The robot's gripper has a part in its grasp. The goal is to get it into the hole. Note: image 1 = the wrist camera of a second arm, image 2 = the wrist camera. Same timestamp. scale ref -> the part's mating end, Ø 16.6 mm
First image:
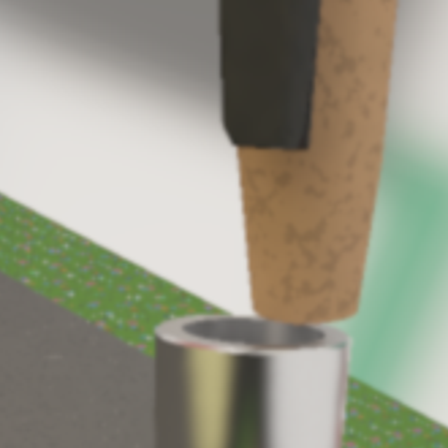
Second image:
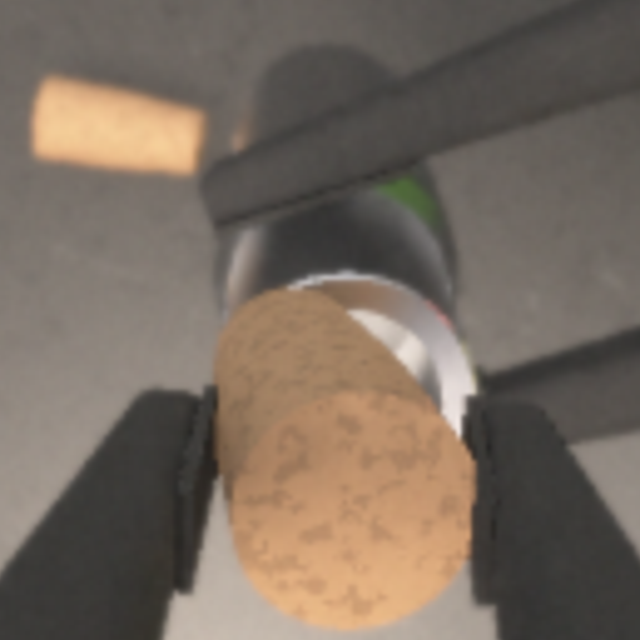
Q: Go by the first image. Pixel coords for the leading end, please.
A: [304, 307]

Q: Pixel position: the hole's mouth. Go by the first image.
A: [253, 330]

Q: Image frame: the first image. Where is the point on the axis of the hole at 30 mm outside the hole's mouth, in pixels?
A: [268, 55]

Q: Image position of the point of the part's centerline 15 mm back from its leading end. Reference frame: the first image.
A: [308, 179]

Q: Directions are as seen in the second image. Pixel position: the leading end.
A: [289, 361]

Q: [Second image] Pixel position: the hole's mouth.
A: [345, 404]

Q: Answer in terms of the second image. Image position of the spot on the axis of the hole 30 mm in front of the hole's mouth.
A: [354, 538]

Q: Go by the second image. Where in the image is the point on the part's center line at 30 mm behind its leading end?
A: [346, 488]

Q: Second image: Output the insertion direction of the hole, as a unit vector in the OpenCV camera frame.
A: [0.00, -0.33, 0.94]

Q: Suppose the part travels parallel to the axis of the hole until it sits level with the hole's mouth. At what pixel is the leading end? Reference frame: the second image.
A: [289, 352]

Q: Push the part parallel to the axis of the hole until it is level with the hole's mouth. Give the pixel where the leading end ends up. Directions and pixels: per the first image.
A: [303, 328]

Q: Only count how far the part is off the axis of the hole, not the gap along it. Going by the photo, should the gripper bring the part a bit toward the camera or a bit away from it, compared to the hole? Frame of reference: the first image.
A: A bit toward the camera, 3.3 mm.

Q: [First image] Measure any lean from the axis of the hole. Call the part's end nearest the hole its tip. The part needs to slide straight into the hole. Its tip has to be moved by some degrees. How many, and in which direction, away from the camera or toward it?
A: 8 degrees, toward the camera.

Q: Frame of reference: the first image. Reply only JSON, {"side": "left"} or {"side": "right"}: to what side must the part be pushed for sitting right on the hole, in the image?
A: {"side": "left"}

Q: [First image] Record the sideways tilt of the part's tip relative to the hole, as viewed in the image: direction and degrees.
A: Right, 2°

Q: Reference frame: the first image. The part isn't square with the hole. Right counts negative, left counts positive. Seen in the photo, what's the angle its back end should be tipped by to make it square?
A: -2°
